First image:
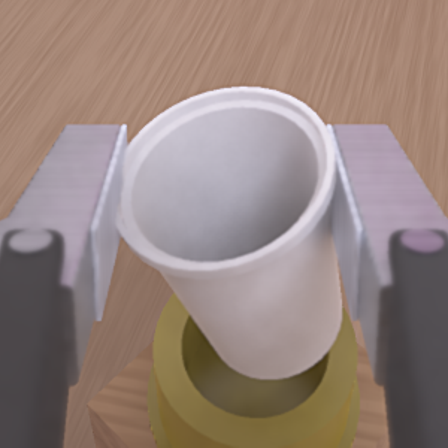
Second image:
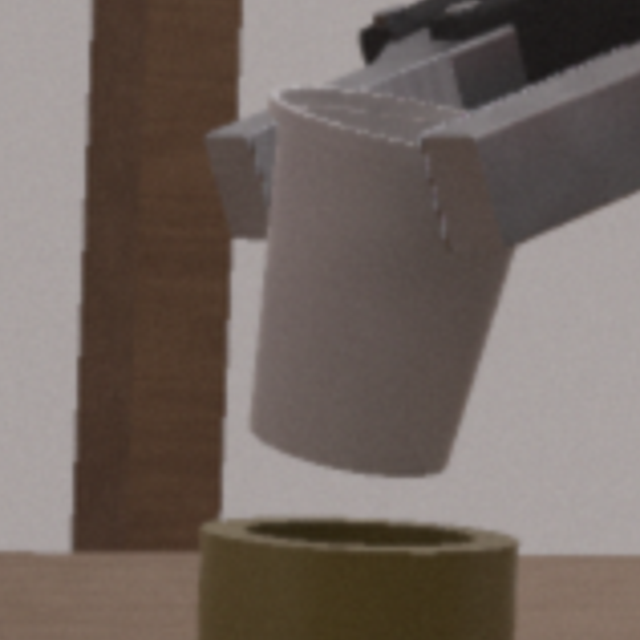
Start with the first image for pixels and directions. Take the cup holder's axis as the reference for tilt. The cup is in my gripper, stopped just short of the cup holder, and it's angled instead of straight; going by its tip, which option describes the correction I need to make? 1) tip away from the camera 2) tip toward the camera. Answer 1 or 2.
2
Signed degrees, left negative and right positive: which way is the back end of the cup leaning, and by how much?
-14°
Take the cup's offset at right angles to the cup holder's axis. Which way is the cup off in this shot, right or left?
It's off to the right.
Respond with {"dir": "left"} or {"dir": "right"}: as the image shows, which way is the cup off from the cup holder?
{"dir": "right"}
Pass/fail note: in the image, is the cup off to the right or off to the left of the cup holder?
Off to the right
